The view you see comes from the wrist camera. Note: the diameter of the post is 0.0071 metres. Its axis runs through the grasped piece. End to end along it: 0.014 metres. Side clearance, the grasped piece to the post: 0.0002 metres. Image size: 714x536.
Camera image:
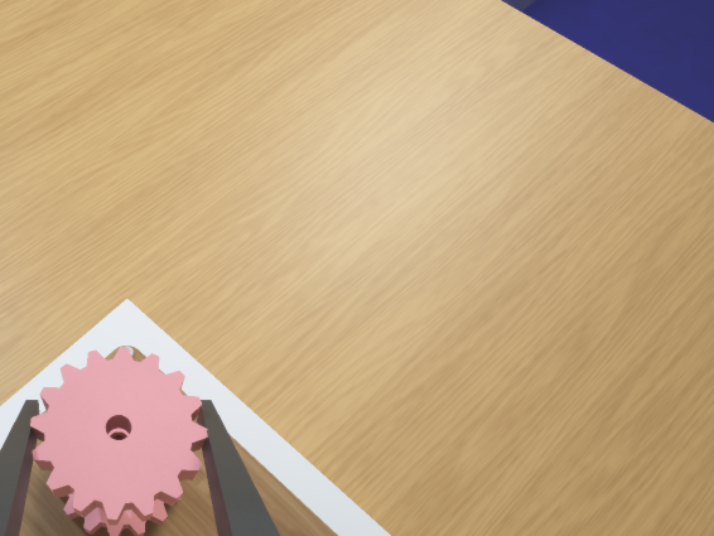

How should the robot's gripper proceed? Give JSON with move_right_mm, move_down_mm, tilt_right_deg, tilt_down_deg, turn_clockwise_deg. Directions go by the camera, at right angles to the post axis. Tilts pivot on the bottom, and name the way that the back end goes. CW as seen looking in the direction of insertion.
{"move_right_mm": 0.0, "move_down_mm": 0.1, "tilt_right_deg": 0, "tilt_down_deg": 0, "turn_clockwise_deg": 0}
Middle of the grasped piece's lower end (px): (118, 440)
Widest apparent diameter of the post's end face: 13 px
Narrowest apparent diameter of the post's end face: 12 px
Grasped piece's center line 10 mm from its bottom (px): (118, 431)
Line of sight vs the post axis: 14 degrees
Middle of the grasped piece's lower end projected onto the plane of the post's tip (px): (118, 440)
